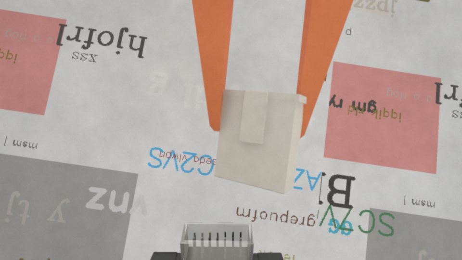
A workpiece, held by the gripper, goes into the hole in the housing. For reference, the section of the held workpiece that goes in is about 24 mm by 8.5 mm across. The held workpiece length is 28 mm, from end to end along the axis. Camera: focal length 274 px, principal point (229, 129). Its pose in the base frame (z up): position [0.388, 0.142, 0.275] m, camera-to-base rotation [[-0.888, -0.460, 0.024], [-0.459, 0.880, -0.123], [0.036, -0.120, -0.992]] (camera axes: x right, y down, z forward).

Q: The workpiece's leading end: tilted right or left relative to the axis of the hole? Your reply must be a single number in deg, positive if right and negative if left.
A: -6

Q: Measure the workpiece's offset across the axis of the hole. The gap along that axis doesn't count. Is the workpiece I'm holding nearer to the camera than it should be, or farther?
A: It's nearer than it should be.

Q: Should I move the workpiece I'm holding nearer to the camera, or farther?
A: I should move it farther.

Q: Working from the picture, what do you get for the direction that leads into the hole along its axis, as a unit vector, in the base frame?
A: [-0.41, 0.78, -0.47]

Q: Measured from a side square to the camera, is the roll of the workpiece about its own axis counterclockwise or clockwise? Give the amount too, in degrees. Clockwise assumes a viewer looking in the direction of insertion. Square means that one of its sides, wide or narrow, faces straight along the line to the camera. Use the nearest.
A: Clockwise, 24°

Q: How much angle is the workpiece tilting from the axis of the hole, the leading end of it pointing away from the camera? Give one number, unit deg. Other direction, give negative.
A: -18

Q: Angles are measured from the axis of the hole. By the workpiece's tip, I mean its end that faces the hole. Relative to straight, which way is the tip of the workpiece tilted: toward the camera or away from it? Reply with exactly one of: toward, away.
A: toward

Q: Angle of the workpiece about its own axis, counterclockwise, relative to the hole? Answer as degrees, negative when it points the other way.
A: -32

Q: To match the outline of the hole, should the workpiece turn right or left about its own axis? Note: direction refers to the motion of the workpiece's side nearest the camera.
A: Right

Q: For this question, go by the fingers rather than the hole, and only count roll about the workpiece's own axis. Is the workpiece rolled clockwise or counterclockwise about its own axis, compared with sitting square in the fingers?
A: Clockwise

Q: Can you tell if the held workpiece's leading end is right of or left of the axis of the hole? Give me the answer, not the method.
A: Right

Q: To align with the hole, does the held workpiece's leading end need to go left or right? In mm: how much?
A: Left, 11.9 mm

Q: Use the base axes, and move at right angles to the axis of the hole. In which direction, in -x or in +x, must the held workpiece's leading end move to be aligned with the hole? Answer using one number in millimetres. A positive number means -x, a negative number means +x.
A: -12.0

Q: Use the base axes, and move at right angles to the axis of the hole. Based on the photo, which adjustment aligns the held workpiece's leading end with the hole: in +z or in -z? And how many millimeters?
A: -z, 7.9 mm

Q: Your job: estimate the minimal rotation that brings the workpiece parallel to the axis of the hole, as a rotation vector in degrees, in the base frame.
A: [-17, -5, 6]

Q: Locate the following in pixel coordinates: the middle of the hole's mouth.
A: (217, 232)

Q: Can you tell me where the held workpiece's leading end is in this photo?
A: (252, 182)

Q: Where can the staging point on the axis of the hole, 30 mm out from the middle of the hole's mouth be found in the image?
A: (217, 162)

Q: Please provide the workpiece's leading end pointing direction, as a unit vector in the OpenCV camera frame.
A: [-0.12, 0.99, 0.06]

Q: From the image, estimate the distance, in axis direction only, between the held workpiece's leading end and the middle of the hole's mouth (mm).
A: 27.5 mm

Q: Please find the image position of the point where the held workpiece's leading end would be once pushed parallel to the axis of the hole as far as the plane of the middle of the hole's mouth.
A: (249, 249)
